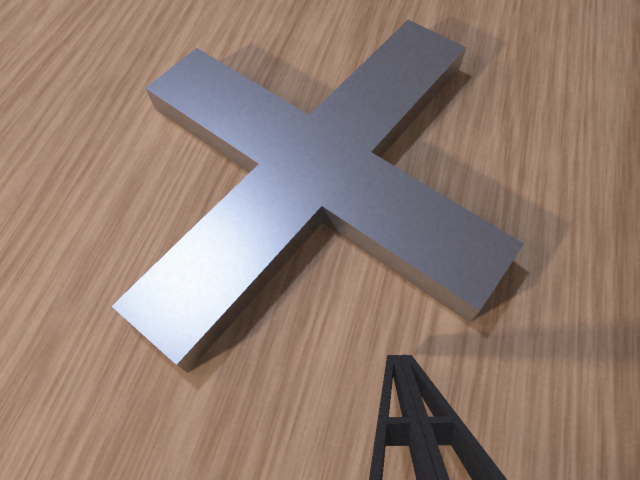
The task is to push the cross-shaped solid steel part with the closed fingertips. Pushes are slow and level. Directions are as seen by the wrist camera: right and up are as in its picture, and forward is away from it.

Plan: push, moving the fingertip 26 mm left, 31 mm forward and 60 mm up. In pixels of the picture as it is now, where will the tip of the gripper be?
[314, 173]

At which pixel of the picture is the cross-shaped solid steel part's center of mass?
[315, 167]

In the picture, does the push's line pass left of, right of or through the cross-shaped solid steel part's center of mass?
Through it

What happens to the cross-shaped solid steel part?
It slides along with almost no turn.
